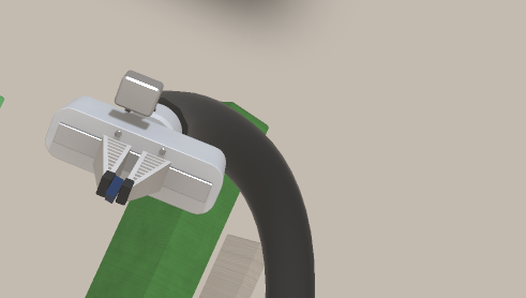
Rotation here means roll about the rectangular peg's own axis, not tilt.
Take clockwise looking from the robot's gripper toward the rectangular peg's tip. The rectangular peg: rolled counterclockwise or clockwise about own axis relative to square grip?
counterclockwise
